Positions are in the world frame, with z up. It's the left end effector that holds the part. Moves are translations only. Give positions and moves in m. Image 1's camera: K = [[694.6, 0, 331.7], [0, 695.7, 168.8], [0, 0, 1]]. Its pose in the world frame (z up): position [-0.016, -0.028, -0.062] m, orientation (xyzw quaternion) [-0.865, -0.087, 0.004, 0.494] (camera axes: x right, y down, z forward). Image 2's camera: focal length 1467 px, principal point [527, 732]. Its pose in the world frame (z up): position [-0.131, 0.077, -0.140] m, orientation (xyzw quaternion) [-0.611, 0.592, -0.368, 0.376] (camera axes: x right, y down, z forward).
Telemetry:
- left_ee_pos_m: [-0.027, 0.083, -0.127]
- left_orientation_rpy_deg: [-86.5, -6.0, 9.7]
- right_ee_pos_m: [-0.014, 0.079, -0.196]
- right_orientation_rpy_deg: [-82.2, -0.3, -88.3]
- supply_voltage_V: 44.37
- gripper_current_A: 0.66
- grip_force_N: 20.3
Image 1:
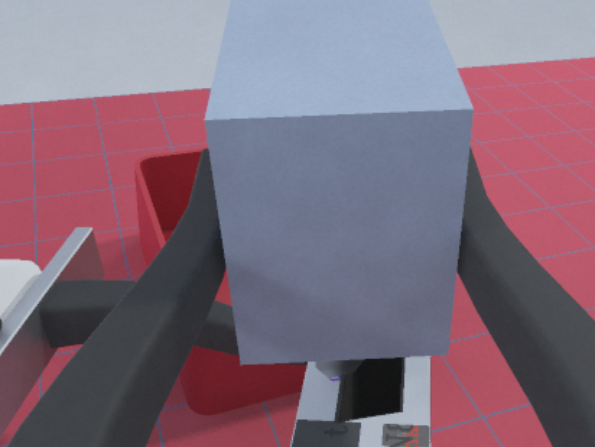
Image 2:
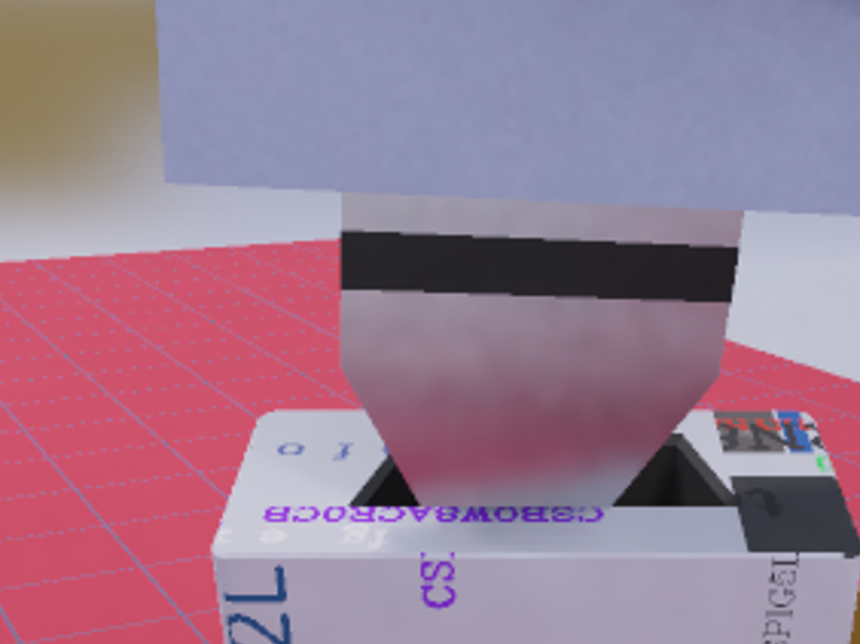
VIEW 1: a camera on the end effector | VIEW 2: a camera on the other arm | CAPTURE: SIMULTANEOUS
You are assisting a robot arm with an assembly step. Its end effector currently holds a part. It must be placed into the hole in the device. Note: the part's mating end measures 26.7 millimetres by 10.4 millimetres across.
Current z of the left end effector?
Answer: -0.127 m
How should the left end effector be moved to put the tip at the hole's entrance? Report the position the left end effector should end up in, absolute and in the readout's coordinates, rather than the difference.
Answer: [-0.019, 0.081, -0.127]
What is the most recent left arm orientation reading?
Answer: [-86.5, -6.0, 9.7]
